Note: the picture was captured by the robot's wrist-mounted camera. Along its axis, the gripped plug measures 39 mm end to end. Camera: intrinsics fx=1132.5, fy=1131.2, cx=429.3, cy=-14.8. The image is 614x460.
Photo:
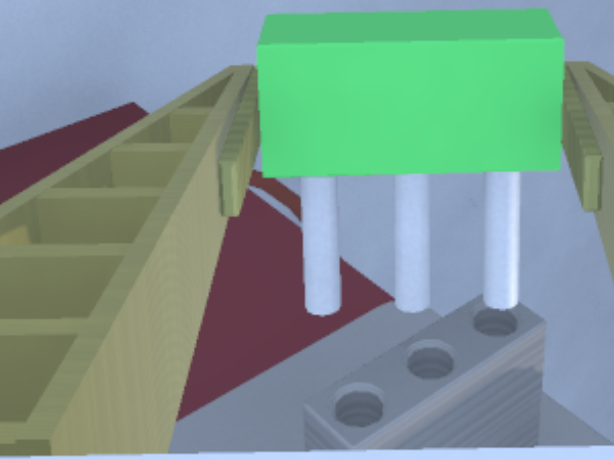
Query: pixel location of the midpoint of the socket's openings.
(430, 358)
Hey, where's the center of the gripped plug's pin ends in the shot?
(412, 302)
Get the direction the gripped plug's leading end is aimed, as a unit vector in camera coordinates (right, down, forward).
[0.01, 0.96, 0.27]
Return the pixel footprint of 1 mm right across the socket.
7.7
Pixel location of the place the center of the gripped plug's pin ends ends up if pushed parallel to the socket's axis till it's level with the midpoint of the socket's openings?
(412, 321)
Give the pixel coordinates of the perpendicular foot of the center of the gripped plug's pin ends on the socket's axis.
(431, 339)
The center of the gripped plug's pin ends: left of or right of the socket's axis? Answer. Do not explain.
Left
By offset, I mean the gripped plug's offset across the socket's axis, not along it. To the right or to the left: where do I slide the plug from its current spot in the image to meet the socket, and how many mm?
To the right, 2.5 mm
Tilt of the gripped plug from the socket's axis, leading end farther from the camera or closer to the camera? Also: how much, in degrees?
7.9° closer
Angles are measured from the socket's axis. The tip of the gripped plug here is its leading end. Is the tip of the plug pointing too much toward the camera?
Yes
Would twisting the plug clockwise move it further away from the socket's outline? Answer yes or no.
Yes
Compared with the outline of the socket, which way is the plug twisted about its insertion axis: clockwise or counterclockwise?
It's twisted clockwise.
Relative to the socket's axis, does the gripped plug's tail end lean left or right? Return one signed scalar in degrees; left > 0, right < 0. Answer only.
1.1
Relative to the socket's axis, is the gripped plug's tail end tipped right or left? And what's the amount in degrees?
1.1° left
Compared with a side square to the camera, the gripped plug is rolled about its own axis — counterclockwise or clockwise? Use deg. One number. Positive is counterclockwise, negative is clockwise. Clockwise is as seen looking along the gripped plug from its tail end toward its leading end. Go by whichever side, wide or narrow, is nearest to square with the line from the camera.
1.8
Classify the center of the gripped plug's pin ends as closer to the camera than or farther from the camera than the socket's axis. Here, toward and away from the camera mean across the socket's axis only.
Farther
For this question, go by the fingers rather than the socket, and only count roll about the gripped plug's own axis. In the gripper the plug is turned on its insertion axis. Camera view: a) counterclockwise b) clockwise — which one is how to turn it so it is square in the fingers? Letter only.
b
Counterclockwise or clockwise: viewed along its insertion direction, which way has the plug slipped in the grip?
It has slipped counterclockwise in the grip.
